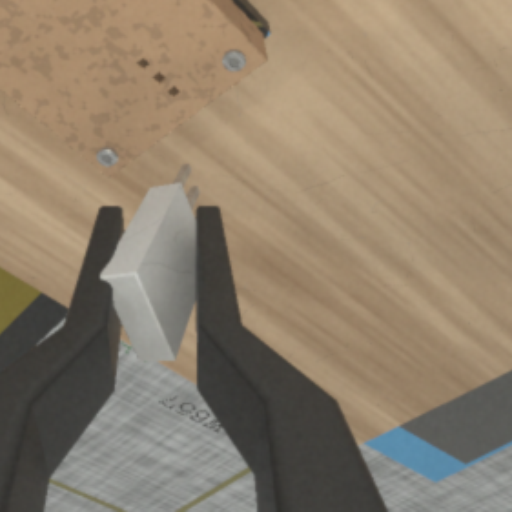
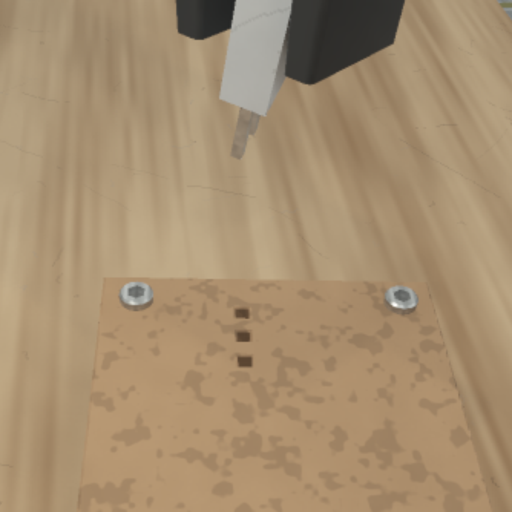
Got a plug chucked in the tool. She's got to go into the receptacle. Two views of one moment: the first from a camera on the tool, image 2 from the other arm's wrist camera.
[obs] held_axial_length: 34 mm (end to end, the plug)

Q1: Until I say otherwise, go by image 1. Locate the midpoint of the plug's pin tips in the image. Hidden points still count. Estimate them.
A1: [195, 189]
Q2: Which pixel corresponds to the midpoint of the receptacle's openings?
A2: [158, 78]
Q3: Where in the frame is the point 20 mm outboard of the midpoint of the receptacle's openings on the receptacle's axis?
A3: [150, 128]
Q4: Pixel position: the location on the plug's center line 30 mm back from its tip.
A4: [145, 301]
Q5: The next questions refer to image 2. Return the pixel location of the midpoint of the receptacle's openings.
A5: [243, 335]
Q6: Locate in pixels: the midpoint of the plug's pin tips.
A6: [250, 130]
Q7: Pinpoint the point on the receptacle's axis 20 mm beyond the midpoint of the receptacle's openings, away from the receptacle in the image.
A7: [252, 229]
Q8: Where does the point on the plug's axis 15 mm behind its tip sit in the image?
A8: [270, 39]
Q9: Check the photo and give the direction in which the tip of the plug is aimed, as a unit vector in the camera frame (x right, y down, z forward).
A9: [-0.15, 0.48, 0.86]
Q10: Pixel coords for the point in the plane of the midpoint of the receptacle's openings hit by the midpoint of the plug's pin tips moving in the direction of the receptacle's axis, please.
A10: [240, 275]
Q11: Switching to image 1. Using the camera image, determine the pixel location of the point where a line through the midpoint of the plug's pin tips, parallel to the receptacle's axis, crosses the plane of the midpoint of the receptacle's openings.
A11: [198, 115]
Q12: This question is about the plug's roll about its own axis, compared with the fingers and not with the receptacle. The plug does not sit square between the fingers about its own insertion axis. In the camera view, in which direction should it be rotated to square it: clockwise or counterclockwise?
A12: Clockwise
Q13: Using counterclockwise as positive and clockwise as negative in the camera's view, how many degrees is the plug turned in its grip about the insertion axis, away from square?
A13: +20°
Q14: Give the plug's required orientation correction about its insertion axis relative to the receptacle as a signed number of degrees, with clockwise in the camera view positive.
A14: -21°
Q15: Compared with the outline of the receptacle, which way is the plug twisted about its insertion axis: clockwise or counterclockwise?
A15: It's twisted clockwise.
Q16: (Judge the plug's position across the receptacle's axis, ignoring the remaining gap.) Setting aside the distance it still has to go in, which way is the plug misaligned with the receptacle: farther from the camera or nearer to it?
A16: Farther
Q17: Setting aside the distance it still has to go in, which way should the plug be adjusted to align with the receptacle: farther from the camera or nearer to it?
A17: Nearer
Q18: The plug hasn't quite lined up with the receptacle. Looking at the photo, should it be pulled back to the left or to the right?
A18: It should be pulled back to the left.
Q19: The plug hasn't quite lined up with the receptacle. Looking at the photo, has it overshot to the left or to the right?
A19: It has overshot to the right.
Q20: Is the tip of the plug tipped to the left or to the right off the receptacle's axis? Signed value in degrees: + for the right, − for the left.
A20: 14
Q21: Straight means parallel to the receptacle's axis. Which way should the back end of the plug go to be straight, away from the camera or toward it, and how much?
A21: Away from the camera, 5 degrees.
